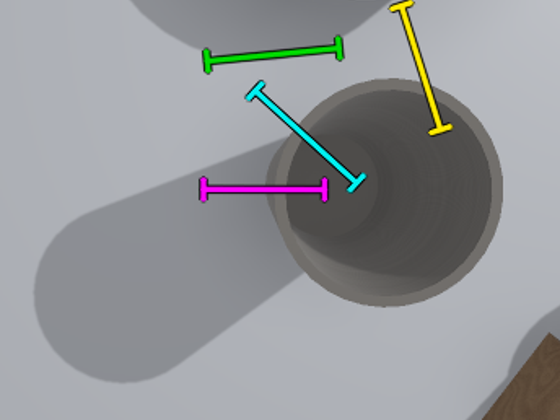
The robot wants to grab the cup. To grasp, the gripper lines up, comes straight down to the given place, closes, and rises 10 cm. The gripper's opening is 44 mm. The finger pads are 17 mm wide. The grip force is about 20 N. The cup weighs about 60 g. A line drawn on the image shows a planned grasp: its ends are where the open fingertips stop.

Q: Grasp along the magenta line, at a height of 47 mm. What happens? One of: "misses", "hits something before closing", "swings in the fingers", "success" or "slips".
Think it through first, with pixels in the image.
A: Open fingertips: (203, 189) and (324, 189)
Way in: clear.
The fingers overlap it by 47 mm from their tips.
Width at the pads: 8 mm
Once gripped, the pads press on it about 5° from head-on.
Weight: about 60 g
Center of mass: (350, 188), 31 mm horizontally from the middle of where it's gripped
The pads can hold that.
Answer: success
